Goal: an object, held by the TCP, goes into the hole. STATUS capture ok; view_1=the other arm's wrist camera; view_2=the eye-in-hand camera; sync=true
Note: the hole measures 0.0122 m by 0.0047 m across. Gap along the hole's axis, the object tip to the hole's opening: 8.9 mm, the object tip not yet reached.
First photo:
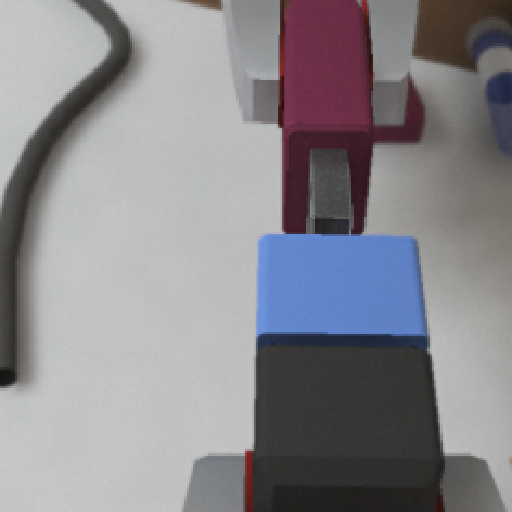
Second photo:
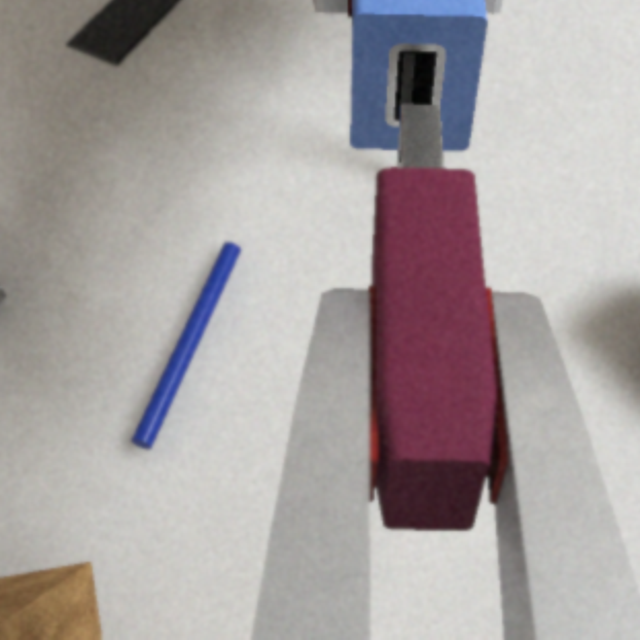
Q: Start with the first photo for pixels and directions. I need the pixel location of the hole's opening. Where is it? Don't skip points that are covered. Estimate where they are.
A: (331, 314)
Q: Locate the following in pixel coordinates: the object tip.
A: (329, 256)
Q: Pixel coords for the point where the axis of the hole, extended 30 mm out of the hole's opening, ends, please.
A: (324, 139)
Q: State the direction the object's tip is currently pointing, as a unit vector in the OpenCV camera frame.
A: [-0.02, 0.73, -0.68]
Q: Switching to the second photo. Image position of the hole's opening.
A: (414, 87)
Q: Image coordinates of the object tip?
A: (417, 138)
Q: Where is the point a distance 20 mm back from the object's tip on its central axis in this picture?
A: (423, 277)
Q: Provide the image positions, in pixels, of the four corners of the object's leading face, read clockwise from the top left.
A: (400, 102), (440, 103), (432, 172), (395, 171)
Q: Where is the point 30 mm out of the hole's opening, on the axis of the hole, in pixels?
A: (423, 285)
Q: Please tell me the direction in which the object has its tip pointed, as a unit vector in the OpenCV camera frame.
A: [0.02, -0.72, 0.70]
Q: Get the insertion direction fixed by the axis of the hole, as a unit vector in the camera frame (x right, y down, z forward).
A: [0.02, -0.72, 0.70]
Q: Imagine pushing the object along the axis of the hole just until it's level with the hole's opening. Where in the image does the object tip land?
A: (414, 87)
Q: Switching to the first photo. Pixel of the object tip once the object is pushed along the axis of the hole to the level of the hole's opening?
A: (331, 314)
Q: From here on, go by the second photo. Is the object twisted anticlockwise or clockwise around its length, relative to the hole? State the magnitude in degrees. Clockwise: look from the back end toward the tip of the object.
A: 0 degrees
